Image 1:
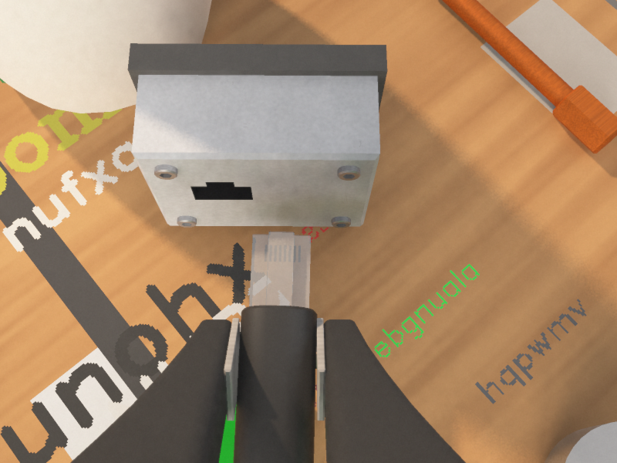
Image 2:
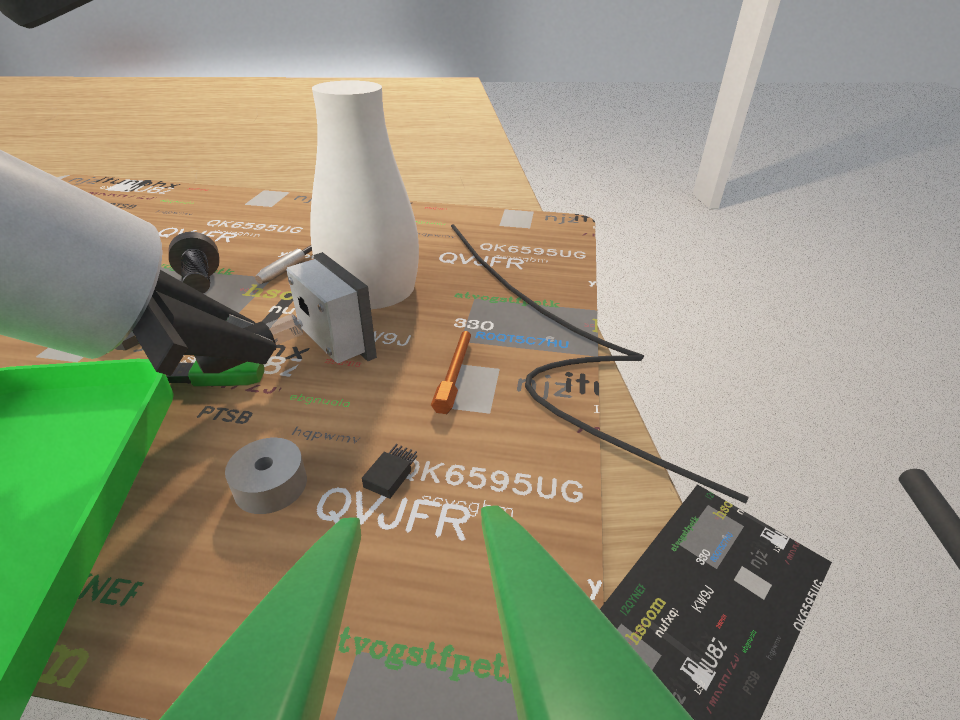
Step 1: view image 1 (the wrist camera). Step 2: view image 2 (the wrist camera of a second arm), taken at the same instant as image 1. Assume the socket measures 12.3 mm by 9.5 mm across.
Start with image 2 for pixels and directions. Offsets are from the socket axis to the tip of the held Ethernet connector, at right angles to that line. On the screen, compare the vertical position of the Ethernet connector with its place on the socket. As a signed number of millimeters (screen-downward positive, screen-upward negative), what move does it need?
-7 mm

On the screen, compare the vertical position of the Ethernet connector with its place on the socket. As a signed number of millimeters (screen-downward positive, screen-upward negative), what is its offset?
+7 mm

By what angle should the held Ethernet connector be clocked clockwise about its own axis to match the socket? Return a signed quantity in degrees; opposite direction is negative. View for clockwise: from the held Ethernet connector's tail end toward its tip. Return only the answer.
0.5

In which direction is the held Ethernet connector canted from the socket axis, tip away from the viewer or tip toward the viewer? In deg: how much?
Toward, 2.8 degrees

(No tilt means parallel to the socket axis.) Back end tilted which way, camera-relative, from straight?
Away from the camera.

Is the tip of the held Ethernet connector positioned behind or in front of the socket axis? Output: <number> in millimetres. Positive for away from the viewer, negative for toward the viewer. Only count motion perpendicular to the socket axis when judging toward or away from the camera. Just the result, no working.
-10

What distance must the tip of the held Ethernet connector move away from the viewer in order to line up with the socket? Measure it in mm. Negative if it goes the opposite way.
10
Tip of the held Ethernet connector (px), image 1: (282, 238)
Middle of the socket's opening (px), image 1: (222, 193)
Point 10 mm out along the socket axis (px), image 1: (220, 239)
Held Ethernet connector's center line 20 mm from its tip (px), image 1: (278, 337)
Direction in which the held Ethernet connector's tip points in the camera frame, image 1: [0.03, -0.96, 0.29]
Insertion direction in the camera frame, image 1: [0.00, -0.94, 0.34]
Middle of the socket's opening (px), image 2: (303, 306)
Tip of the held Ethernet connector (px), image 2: (297, 324)
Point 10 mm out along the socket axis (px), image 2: (286, 313)
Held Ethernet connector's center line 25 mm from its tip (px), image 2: (250, 342)
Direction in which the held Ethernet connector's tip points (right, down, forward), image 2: [0.78, -0.41, 0.47]
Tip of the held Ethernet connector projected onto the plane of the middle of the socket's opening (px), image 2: (314, 317)
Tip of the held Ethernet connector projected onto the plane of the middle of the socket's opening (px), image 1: (283, 195)
